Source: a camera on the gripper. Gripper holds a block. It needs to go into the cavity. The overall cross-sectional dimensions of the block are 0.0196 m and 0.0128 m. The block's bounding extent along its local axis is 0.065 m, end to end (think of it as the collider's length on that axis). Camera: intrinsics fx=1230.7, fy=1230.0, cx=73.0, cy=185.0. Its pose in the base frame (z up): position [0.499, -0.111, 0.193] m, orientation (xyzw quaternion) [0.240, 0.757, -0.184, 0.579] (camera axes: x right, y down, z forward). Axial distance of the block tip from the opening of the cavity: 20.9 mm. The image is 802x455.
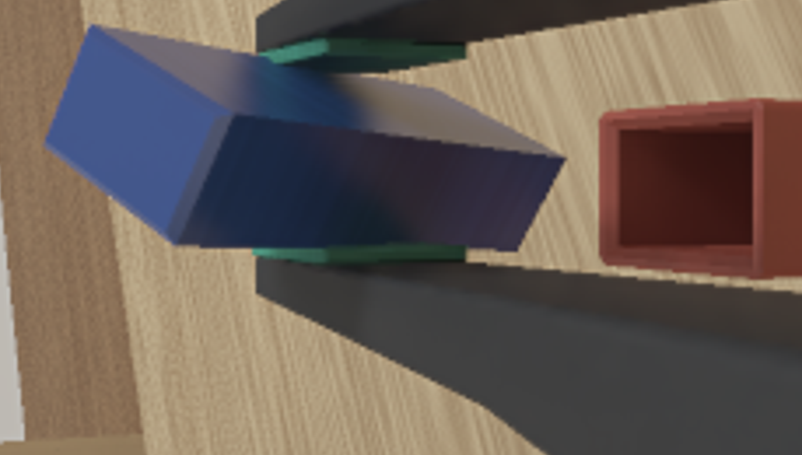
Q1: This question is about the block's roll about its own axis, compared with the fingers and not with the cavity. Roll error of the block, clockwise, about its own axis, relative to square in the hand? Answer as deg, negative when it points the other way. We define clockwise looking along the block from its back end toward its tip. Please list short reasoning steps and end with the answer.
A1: Across its tip, its midline runs from [460, 206] to [499, 129]
Square in the fingers, that would run from [478, 211] to [480, 125]
So it's rolled about 28° clockwise
Answer: 28

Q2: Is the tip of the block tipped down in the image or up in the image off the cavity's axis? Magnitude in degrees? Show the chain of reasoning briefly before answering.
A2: Tip at [479, 168]
50 mm back along its center line: [229, 141]
If it were straight, that would be at [98, 166]
The difference has a component of 21.6 px up in the image
At about 9.39 px/mm, that's 21.6 / 9.39 = 2.3 mm
Its back end leans asin(2.3 / 50) = 3° that way, so its tip points down in the image
Answer: 3 deg down

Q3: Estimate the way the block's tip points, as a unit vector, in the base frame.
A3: [0.42, -0.24, -0.87]

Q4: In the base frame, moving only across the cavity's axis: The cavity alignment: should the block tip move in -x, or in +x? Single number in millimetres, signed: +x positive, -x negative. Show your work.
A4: Move down in the image ≈ 2.5 mm, along [0.58, 0.81, 0.00]
Move away from the camera ≈ -9.2 mm, along [0.81, -0.58, 0.00]
x: 2.5 × 0.58 + -9.2 × 0.81 = -6.0 mm
Answer: -6.0

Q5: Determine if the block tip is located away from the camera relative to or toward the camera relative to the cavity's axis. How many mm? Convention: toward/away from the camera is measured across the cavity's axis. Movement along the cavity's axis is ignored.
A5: 9.2 mm away

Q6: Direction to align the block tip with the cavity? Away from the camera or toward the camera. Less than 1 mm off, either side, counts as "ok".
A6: Toward

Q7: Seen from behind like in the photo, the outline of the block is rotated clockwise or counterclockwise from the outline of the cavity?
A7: clockwise

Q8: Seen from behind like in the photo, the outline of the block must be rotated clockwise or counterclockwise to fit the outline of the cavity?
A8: counterclockwise

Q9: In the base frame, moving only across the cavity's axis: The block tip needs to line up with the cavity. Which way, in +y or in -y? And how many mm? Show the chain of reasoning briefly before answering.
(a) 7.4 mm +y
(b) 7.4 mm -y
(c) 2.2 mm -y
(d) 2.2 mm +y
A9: Move down in the image ≈ 2.5 mm, along [0.58, 0.81, 0.00]
Move away from the camera ≈ -9.2 mm, along [0.81, -0.58, 0.00]
y: 2.5 × 0.81 + -9.2 × -0.58 = 7.4 mm
Answer: a

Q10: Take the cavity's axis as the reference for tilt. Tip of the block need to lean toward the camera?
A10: Yes

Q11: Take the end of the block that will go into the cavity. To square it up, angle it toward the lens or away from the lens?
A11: Toward the lens

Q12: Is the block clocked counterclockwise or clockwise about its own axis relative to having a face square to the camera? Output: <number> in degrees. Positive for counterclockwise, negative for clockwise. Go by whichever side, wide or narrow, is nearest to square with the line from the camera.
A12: -22

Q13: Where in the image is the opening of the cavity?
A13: [672, 188]

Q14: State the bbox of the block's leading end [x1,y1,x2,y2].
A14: [406, 99, 560, 240]

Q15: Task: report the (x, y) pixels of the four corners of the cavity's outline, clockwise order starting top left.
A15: [610, 129], [743, 121], [743, 256], [610, 247]

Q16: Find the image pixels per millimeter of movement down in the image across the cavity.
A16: 8.1

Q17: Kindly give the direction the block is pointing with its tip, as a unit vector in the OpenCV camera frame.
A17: [0.72, 0.04, 0.69]

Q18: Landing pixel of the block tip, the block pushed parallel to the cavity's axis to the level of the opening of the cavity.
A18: [620, 168]

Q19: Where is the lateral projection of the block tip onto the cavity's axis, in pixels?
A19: [524, 188]
